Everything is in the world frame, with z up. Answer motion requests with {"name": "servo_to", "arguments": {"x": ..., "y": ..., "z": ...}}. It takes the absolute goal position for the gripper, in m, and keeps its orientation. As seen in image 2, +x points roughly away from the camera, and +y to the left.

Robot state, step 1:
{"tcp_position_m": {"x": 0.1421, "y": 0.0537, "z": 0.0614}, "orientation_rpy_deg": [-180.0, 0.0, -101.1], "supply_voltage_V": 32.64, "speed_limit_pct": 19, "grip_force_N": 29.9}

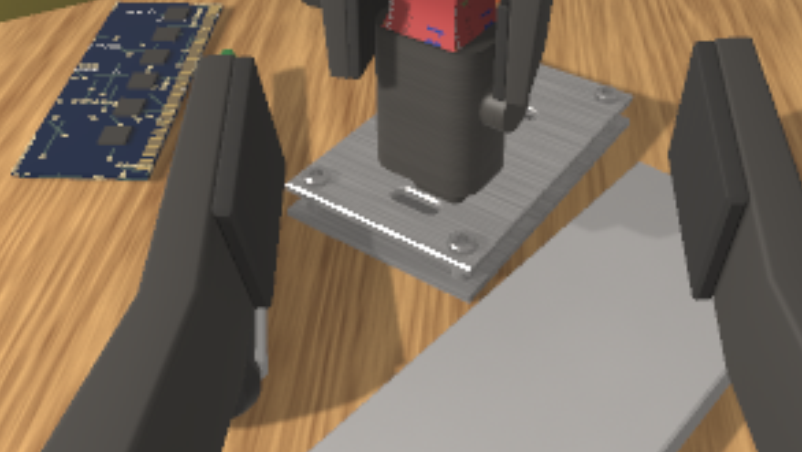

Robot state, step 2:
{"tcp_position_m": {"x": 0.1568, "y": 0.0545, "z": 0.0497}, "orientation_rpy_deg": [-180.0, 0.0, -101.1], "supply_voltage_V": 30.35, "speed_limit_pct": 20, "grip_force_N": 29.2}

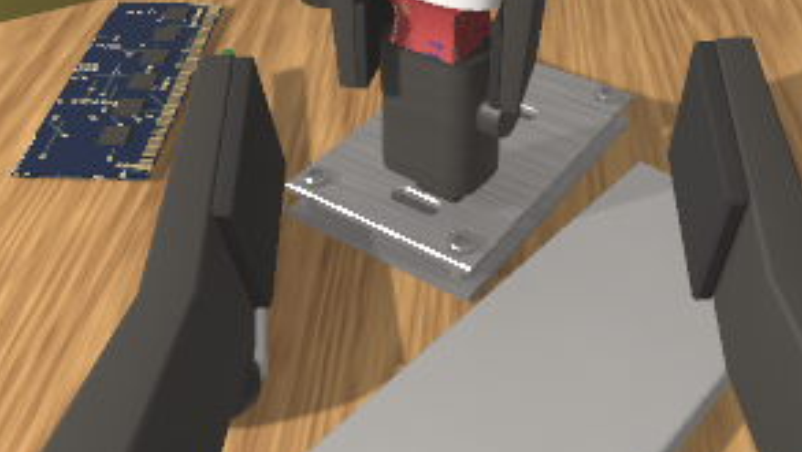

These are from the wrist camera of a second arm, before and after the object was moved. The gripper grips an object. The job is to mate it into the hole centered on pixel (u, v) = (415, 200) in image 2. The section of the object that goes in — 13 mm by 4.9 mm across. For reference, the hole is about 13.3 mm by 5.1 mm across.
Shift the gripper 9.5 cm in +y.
{"name": "servo_to", "arguments": {"x": 0.1568, "y": 0.1495, "z": 0.0497}}
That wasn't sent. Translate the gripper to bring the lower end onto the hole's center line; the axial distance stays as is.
{"name": "servo_to", "arguments": {"x": 0.1597, "y": 0.0604, "z": 0.0497}}
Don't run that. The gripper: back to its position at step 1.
{"name": "servo_to", "arguments": {"x": 0.1421, "y": 0.0537, "z": 0.0614}}
